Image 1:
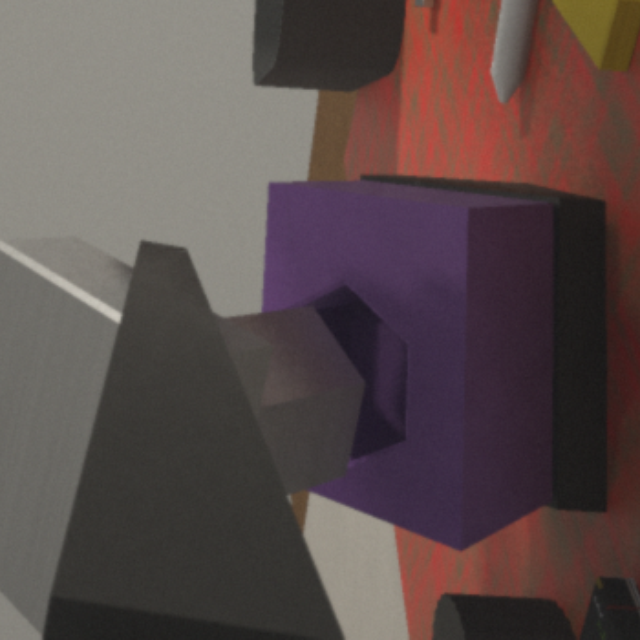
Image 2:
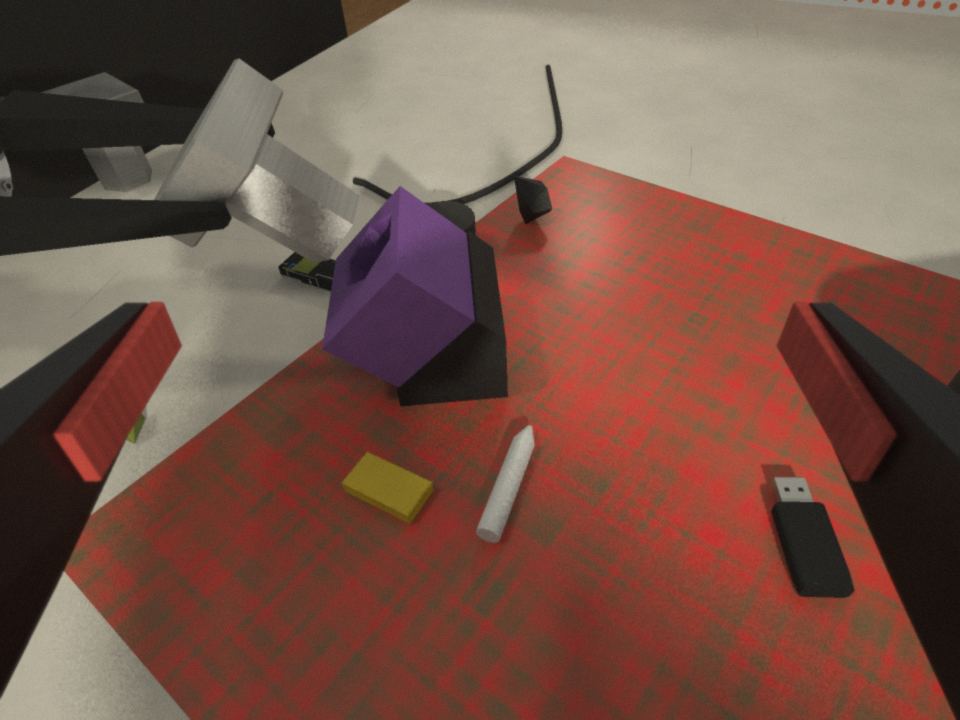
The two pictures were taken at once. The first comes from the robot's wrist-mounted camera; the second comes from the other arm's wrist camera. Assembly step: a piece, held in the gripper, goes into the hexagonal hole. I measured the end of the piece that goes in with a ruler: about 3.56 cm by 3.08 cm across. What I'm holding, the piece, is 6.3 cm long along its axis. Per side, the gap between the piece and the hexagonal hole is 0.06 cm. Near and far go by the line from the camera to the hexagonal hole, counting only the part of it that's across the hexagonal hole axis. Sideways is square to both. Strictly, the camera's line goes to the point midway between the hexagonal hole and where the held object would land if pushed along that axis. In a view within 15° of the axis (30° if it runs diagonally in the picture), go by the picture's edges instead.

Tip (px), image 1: (294, 393)
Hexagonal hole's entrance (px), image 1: (339, 374)
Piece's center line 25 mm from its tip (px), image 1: (210, 412)
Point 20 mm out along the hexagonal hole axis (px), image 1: (281, 389)
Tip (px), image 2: (336, 229)
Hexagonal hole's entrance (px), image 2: (367, 250)
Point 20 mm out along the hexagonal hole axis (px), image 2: (327, 225)
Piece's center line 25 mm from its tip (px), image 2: (283, 196)
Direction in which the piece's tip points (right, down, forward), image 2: [0.73, 0.42, 0.54]
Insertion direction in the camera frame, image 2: [0.73, 0.43, 0.53]
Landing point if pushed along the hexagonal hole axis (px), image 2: (367, 249)
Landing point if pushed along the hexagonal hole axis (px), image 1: (339, 381)
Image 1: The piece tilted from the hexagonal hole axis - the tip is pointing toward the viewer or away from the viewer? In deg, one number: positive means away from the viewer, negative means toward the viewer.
1
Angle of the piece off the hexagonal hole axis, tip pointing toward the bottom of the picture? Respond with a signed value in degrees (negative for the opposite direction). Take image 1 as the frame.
1
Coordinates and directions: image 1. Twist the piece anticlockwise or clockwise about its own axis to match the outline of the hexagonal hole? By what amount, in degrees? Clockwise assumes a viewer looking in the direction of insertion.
11° anticlockwise
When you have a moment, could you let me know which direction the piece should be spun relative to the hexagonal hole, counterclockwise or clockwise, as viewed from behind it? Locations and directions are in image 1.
Counterclockwise
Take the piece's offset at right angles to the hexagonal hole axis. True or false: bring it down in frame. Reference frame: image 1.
False
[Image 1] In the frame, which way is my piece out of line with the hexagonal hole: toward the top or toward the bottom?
bottom
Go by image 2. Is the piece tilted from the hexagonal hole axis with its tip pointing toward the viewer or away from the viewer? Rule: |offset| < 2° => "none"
none
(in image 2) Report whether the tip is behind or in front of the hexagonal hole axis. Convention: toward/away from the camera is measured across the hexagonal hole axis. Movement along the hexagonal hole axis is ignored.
Behind
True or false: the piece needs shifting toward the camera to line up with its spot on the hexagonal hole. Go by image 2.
True
